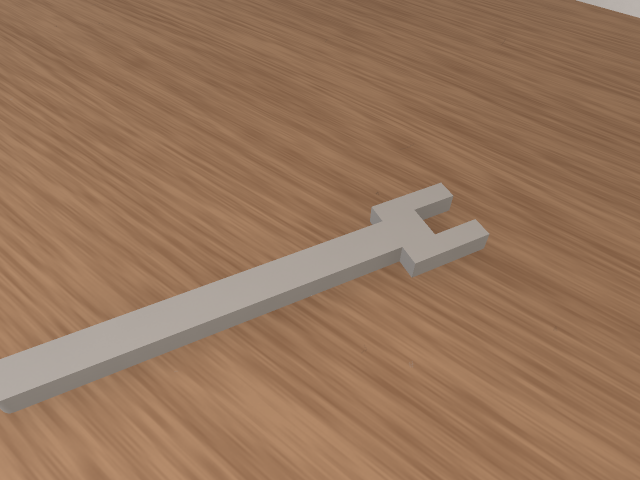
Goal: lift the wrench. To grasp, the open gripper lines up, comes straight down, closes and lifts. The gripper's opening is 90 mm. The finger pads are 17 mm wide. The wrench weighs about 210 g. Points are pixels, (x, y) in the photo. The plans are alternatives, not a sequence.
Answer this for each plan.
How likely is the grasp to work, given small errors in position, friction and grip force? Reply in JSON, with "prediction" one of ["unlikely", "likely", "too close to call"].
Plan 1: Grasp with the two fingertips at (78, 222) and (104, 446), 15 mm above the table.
{"prediction": "unlikely"}
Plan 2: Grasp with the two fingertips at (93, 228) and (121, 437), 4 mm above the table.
{"prediction": "likely"}
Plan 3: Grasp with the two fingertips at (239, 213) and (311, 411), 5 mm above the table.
{"prediction": "likely"}
